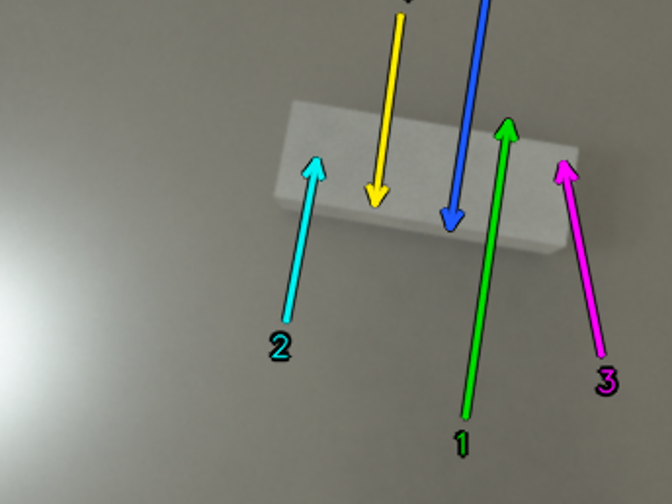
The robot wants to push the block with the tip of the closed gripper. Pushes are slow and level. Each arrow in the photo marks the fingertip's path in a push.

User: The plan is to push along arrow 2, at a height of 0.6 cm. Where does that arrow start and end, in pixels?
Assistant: From (286, 320) to (316, 160)

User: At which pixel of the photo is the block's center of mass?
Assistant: (424, 179)

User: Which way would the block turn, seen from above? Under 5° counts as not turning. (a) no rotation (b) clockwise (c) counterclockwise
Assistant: b
